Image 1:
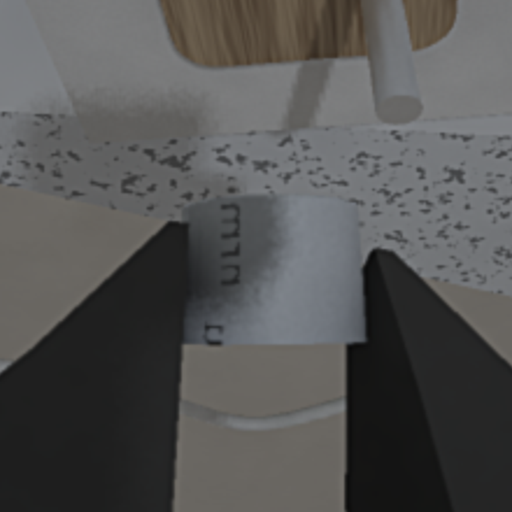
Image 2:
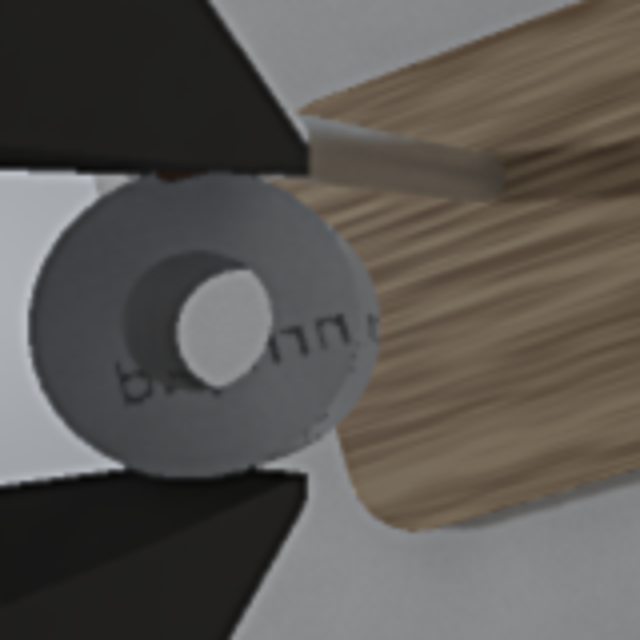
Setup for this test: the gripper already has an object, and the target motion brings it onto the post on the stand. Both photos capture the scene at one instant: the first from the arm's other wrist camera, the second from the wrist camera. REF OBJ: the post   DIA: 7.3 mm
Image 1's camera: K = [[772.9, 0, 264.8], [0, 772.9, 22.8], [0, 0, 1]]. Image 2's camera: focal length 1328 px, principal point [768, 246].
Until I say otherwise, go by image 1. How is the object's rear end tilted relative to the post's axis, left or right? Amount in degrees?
left, 2.1°
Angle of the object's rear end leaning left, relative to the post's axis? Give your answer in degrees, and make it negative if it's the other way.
2.1
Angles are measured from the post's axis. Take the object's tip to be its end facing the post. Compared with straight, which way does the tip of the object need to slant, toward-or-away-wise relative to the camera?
Away from the camera
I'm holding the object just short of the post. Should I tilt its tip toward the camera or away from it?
Away from the camera.
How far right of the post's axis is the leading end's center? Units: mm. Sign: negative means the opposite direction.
-20.1
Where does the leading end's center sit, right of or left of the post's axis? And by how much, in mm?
left, 20.1 mm
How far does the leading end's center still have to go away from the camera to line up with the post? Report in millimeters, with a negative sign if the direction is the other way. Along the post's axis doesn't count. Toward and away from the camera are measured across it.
-0.6
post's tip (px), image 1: [399, 110]
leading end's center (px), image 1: [270, 207]
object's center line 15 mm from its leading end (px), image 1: [271, 321]
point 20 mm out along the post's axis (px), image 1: [418, 226]
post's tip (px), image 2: [277, 144]
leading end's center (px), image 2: [242, 330]
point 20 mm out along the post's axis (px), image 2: [148, 123]
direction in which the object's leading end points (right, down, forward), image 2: [-0.18, 0.11, 0.98]
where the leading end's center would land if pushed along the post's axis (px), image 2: [332, 324]
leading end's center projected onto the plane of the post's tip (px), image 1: [269, 122]
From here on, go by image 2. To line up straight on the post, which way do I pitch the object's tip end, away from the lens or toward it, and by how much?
Toward the lens, 23.4°
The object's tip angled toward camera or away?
away
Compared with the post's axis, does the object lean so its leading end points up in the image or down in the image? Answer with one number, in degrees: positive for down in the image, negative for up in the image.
6.2
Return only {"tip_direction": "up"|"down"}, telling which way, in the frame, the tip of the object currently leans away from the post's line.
{"tip_direction": "down"}
